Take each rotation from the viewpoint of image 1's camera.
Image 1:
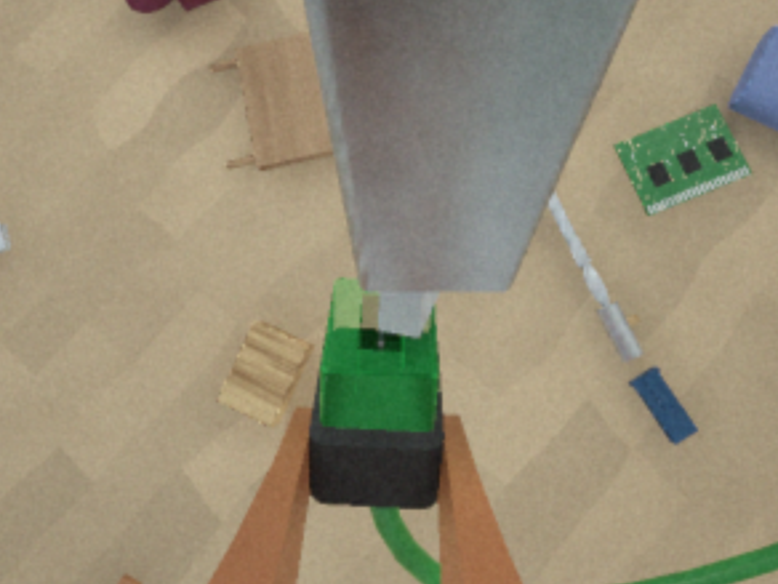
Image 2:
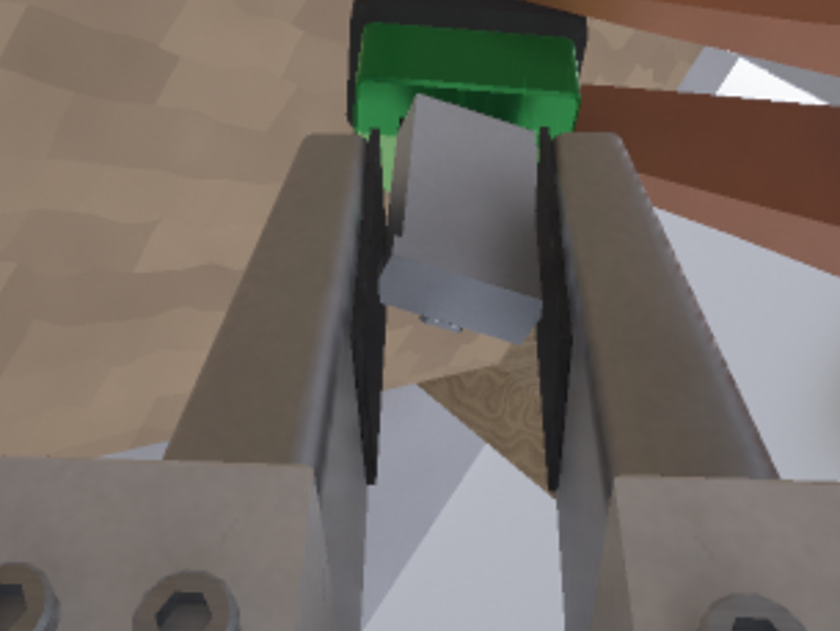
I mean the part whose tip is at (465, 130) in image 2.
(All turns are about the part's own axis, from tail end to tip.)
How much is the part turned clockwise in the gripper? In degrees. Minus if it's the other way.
22.1

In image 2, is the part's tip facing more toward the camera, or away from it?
Away
